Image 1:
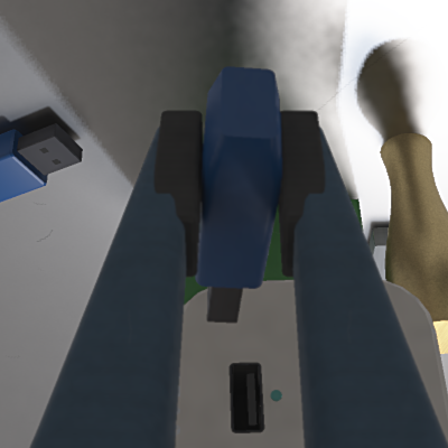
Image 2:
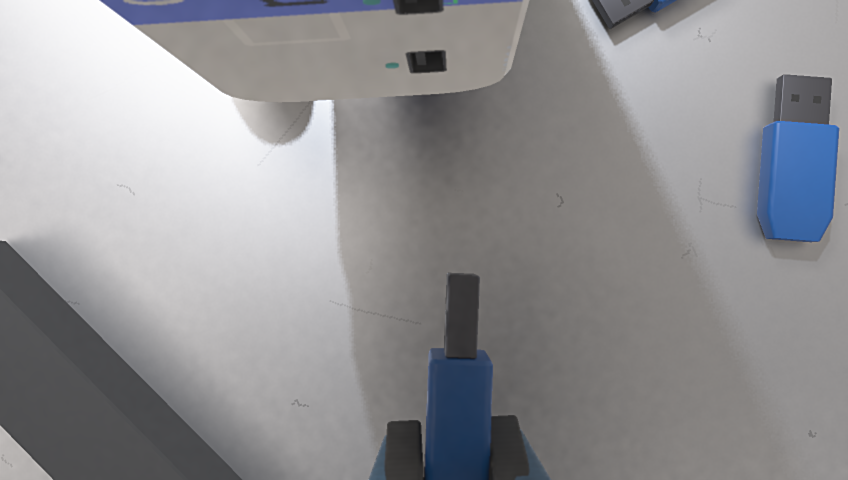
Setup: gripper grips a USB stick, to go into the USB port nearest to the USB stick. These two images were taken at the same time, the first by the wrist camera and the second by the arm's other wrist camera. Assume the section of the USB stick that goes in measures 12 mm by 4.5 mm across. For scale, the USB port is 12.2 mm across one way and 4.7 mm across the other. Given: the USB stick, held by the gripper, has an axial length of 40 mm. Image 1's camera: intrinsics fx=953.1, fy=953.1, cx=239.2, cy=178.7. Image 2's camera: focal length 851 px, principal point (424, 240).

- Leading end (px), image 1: (222, 288)
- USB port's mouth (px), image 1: (246, 397)
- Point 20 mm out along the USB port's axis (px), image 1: (247, 341)
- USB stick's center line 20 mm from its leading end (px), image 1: (233, 207)
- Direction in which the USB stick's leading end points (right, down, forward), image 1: [-0.09, 0.63, 0.77]
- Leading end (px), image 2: (462, 274)
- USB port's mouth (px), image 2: (427, 62)
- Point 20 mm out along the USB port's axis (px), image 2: (433, 196)
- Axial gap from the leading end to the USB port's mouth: 31.6 mm
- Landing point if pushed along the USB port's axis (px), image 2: (451, 65)
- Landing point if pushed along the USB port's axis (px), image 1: (225, 383)
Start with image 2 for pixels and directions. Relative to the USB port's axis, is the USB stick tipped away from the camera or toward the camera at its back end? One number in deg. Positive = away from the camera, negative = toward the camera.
+1
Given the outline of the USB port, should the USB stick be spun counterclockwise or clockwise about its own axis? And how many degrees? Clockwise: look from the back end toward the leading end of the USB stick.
2 deg counterclockwise
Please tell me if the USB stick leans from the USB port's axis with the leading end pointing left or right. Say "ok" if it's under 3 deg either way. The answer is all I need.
Right
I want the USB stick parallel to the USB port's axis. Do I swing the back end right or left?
Right
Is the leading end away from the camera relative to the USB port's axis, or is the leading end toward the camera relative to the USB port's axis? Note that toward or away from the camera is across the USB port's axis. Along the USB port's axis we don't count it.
Away
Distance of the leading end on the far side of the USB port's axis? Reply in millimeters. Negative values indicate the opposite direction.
+2.6
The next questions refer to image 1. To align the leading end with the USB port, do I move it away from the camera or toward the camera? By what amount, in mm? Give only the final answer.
2.6 mm toward
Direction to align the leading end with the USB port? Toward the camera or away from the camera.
Toward
